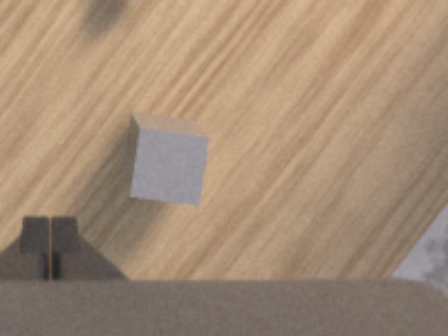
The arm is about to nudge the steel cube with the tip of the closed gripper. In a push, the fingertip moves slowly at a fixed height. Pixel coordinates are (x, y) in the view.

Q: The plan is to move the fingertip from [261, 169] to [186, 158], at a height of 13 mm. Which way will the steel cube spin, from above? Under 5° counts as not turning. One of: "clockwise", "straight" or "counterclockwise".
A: straight
